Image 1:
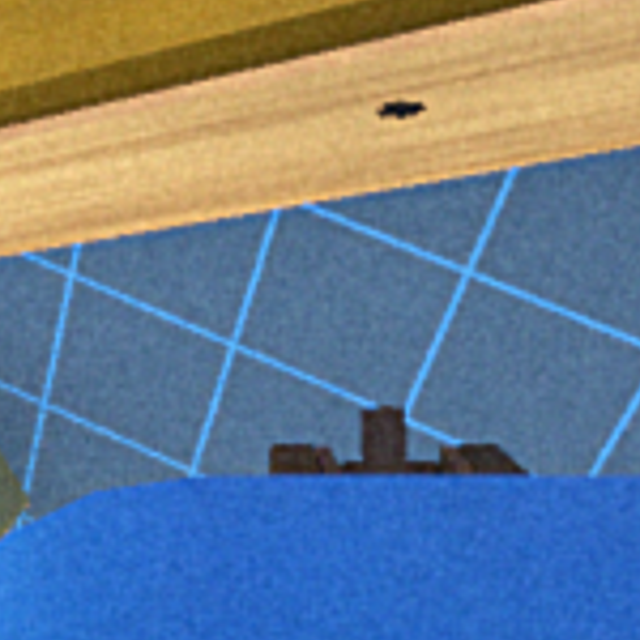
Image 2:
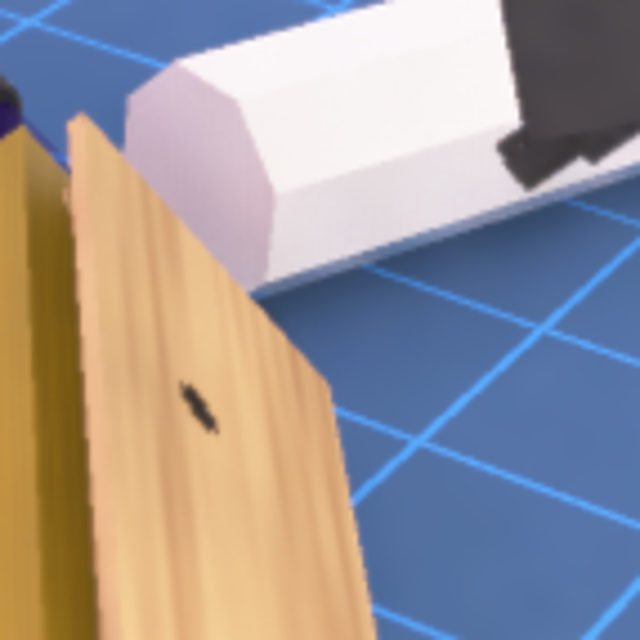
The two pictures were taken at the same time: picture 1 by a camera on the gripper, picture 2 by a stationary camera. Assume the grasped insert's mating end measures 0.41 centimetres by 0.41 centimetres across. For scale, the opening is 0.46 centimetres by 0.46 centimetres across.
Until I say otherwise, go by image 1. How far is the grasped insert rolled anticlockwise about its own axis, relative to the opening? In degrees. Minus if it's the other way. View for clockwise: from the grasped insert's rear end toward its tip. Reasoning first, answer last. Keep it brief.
Across its tip, its midline runs from [360, 410] to [405, 409]
Matched to the opening, that would run from [362, 411] to [404, 407]
So it's rolled about 22° clockwise
So: -22
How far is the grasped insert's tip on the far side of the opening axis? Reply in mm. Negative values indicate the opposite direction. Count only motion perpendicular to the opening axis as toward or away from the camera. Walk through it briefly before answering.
Image 1: tip at [382, 409], opening at [400, 109]
Image 2: tip at [511, 168], opening at [199, 408]
Let g be the gap along the axis, d the offset away from image 1's camera, and s the offset to the right in image 1
s ≈ -2.6 mm
In image 1 it looks 26.6 mm out along the axis: 0.93 g + 0.37 d = 26.6
In image 2 it looks -1.6 mm across the axis (down is positive): 0.99 d - 0.13 s = -1.6
Solving: g = 29.4 mm, d = -2.0 mm
So: -2.0
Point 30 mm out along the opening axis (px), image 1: [411, 418]
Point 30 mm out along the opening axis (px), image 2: [536, 178]
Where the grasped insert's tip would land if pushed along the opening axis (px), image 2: [178, 396]
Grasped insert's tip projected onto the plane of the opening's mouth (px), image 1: [373, 103]
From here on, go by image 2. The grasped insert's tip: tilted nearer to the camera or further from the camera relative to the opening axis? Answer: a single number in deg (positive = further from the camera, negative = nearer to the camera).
0
